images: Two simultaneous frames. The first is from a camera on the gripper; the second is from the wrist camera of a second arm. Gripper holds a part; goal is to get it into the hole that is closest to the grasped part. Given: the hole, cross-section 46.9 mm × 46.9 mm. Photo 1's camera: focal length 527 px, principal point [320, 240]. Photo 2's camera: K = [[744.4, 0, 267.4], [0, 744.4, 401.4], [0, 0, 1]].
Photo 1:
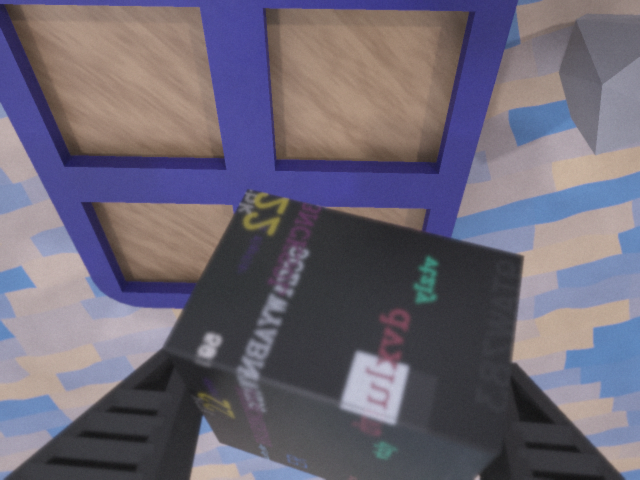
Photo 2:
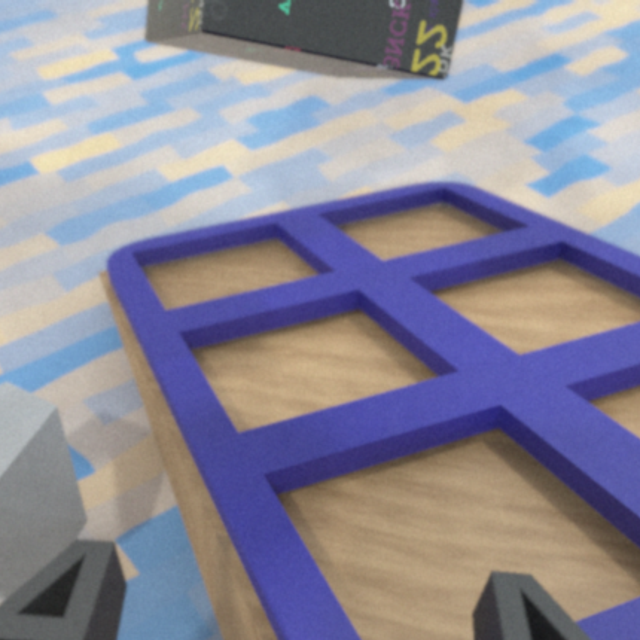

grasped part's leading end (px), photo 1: [370, 291]
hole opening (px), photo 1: [362, 101]
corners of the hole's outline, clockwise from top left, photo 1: [262, 8], [475, 11], [438, 174], [275, 170]
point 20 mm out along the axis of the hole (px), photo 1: [364, 151]
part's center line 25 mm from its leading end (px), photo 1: [329, 423]
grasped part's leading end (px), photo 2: [283, 59]
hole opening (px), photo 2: [307, 350]
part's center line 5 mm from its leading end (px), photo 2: [288, 29]
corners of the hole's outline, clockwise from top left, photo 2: [178, 332], [358, 289], [459, 371], [238, 432]
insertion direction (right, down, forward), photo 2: [0.09, 0.84, 0.53]
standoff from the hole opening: 58.3 mm
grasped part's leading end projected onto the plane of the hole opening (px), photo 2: [305, 346]
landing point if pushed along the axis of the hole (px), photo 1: [361, 107]
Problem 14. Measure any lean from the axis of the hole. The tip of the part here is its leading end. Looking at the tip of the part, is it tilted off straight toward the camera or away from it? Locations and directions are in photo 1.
Toward
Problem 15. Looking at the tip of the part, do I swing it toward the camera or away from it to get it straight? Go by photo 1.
Away
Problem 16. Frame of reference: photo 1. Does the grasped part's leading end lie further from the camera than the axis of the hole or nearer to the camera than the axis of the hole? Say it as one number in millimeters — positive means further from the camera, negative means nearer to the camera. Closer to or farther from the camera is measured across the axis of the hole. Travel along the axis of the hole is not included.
1.6
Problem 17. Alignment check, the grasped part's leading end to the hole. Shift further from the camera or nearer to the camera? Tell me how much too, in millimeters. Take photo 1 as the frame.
nearer, 1.6 mm
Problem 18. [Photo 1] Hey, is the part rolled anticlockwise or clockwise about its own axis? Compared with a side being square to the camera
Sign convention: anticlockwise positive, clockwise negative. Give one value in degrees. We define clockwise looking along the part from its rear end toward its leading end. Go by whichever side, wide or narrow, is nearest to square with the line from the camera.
5
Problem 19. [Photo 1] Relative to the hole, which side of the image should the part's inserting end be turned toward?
Left
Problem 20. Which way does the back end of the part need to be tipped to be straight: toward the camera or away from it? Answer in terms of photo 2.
The back end needs to be tipped toward the camera.
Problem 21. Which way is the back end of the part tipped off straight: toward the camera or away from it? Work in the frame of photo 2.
The back end is tipped away from the camera.
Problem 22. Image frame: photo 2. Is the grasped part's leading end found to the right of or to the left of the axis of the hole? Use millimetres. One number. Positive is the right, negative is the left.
-0.4
